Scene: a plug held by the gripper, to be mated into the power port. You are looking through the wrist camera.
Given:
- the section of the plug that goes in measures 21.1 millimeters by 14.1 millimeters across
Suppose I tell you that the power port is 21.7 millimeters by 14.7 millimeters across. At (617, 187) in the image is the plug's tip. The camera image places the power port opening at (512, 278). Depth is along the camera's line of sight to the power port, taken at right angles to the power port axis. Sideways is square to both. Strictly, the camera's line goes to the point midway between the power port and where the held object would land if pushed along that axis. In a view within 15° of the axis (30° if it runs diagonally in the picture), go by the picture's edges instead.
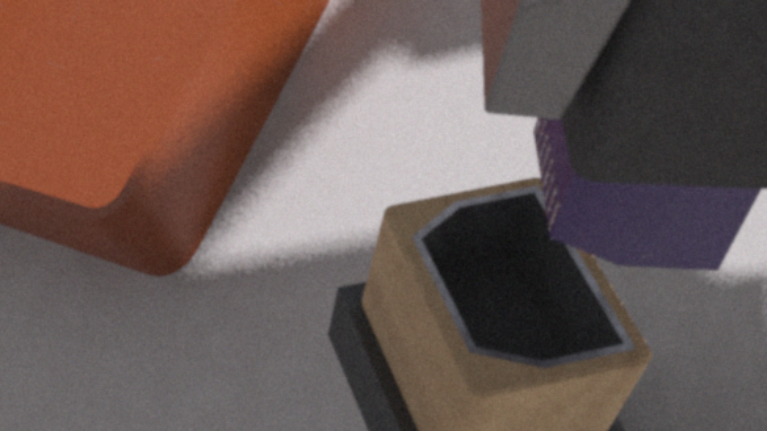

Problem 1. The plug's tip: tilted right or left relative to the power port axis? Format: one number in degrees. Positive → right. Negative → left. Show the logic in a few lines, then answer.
Tip at (617, 187)
10 mm back along its center line: (650, 104)
If it were straight, that would be at (654, 108)
The difference has a component of 5.2 px left
At about 12.01 px/mm, that's 5.2 / 12.01 = 0.4 mm
Its rear end leans asin(0.4 / 10) = 2° that way, so its tip points right
So: +2
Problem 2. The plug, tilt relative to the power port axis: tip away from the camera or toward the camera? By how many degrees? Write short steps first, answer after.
If it were straight, the plug would be seen about 47° from end-on
It's seen about 50° from end-on
Its rear end leans 50 - 47 = 3° away from the camera, so its tip points toward the camera
So: toward, 3°
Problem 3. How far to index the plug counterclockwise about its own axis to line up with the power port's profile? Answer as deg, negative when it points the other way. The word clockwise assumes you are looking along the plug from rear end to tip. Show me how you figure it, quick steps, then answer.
Across its tip, its midline runs from (540, 184) to (694, 191)
Matched to the power port, that would run from (547, 201) to (685, 174)
So it's rolled about 19° clockwise
So: +19
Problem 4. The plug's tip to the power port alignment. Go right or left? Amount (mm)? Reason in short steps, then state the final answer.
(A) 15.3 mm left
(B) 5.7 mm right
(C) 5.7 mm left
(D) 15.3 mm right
Tip at (617, 187), power port at (512, 278)
Gap along the axis ≈ 15.5 mm
Pushed straight in, it lands at (569, 289)
Its miss has a component of 56.5 px right
Scale that way ≈ 9.86 px/mm
Offset = 56.5 / 9.86 = 5.7 mm
So: C
